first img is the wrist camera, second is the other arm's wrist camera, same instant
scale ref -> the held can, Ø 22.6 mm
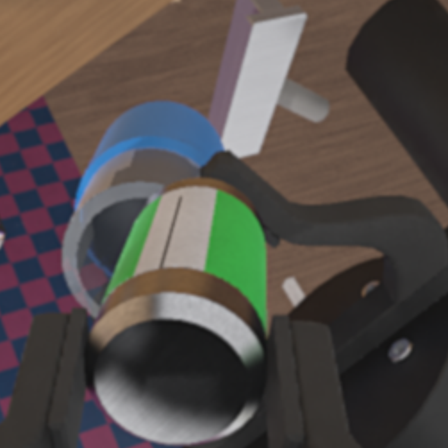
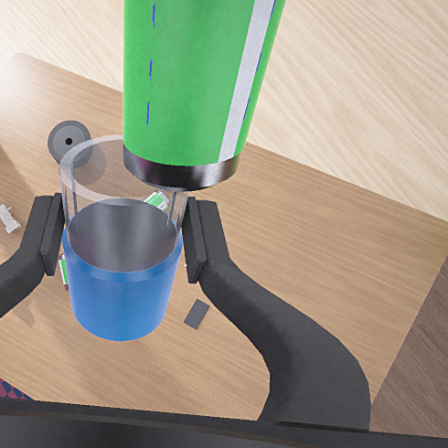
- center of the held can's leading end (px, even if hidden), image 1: [198, 240]
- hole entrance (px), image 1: [142, 264]
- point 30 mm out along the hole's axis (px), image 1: [123, 356]
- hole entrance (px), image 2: [125, 164]
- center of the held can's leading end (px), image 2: [177, 167]
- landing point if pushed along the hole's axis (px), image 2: [176, 176]
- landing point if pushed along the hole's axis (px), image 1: [198, 235]

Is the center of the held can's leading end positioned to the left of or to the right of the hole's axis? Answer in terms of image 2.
right

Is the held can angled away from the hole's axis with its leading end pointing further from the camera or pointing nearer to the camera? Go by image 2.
nearer

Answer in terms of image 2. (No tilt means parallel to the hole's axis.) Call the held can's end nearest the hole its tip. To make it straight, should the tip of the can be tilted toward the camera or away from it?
The tip should be tilted 2° away from the camera.

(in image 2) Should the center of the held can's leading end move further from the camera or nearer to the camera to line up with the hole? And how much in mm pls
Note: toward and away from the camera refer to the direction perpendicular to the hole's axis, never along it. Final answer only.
further, 3 mm

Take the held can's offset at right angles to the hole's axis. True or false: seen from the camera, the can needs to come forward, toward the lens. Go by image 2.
False

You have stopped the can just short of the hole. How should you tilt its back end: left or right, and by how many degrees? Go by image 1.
Right, 3°
